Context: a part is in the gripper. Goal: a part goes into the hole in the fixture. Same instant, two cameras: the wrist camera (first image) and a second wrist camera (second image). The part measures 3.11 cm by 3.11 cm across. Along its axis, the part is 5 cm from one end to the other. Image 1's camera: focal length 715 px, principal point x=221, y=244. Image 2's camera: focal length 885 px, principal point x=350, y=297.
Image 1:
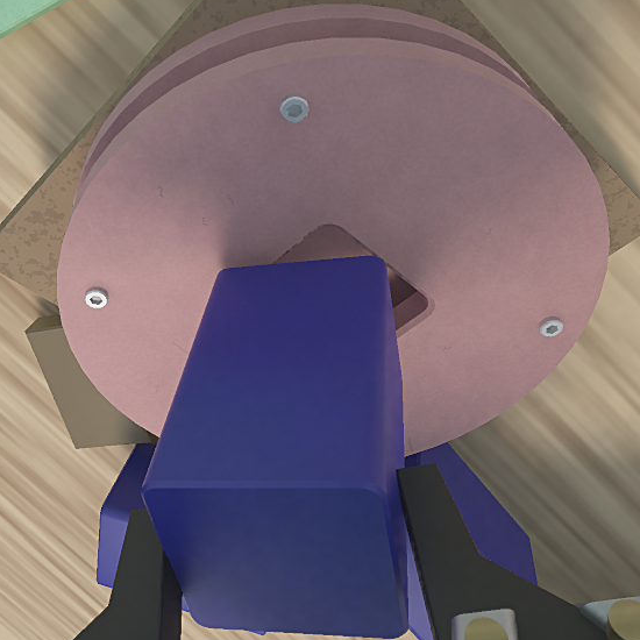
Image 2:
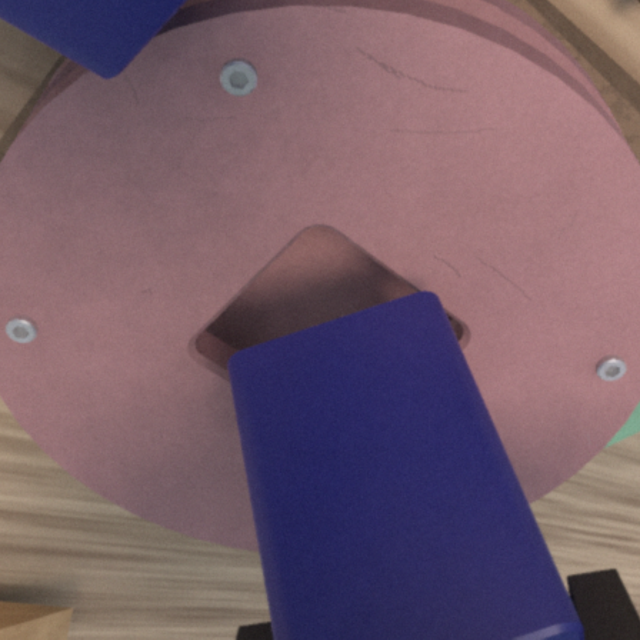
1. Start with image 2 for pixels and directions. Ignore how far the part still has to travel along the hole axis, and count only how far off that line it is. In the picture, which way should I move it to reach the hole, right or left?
left
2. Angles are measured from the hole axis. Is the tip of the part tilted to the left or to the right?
The tip is tilted to the left.
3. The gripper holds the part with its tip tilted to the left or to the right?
The tip is tilted to the left.
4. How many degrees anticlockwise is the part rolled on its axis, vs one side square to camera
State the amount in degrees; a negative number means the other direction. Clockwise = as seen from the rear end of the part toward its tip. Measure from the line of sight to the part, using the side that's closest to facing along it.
2
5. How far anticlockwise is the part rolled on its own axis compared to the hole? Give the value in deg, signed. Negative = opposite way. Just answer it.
-34
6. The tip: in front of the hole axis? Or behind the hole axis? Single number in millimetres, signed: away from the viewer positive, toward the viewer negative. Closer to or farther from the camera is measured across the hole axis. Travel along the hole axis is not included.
2.5
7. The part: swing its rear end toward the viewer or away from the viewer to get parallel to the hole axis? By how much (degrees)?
toward, 6°
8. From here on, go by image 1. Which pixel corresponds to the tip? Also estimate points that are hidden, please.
x=310, y=328
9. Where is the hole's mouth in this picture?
x=324, y=312
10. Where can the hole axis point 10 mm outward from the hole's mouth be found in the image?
x=330, y=349
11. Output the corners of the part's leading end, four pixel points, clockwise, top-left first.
x=217, y=270, x=381, y=255, x=400, y=385, x=250, y=391
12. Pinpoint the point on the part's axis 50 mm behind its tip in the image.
x=277, y=564
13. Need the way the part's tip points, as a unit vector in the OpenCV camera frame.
[0.19, -0.52, 0.83]
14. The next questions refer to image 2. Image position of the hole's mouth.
x=328, y=343
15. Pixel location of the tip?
x=353, y=386
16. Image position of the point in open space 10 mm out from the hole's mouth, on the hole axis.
x=328, y=388
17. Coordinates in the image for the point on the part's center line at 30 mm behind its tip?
x=406, y=562
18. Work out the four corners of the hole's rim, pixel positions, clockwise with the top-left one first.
x=186, y=350, x=317, y=222, x=472, y=335, x=338, y=442
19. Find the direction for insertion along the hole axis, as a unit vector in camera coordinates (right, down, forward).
[-0.01, -0.61, 0.79]
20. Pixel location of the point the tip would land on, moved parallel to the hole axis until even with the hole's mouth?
x=352, y=355
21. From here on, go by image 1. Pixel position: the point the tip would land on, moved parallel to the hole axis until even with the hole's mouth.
x=306, y=303
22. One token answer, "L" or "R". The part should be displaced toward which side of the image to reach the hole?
R
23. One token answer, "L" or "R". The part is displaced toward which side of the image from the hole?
L
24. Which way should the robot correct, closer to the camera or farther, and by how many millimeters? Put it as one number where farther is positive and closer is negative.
+3.2 mm
